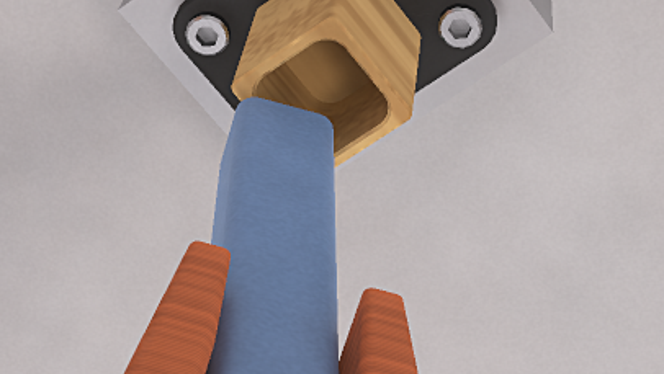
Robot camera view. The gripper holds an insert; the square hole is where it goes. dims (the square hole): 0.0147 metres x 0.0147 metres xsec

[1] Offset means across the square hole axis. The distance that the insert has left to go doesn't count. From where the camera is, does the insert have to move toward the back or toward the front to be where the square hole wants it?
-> front
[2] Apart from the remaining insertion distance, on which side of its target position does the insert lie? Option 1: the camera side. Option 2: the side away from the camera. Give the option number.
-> 2
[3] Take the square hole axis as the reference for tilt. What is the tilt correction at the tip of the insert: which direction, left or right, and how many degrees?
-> Right, 5°
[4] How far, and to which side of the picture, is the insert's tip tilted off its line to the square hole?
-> 5° to the left
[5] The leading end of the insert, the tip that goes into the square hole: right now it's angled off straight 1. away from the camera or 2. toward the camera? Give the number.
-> 1
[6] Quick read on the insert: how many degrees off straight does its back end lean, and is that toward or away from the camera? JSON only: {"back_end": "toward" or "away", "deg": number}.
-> {"back_end": "toward", "deg": 4}
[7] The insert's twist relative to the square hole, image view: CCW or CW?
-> CCW
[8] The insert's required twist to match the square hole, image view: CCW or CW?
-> CW
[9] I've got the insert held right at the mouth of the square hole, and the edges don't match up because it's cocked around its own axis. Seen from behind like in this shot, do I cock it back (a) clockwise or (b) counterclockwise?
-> a
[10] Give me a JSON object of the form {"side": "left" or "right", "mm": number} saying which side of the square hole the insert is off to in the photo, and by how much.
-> {"side": "left", "mm": 4.5}
